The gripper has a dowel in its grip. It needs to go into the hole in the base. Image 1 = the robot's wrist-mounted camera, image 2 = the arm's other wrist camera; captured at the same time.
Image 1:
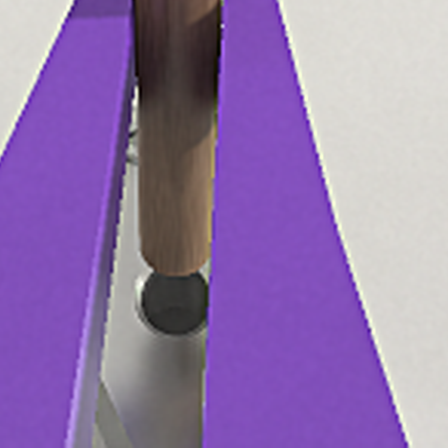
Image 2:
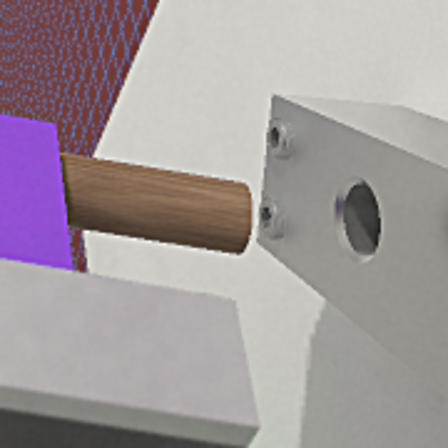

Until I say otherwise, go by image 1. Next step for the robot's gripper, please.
Swing the dowel's tail end 7 degrees toward the camera, pivoting on its tip. Move the dowel 1.1 mm away from the camera. Then slide it straight in.
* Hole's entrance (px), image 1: (175, 295)
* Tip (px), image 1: (176, 241)
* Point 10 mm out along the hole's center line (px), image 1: (176, 255)
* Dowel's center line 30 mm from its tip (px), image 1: (177, 54)
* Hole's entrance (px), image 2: (356, 219)
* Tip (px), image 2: (240, 218)
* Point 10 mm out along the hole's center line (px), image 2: (280, 213)
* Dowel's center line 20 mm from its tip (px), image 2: (76, 191)
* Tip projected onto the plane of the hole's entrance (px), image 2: (359, 226)
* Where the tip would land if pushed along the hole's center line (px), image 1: (174, 304)
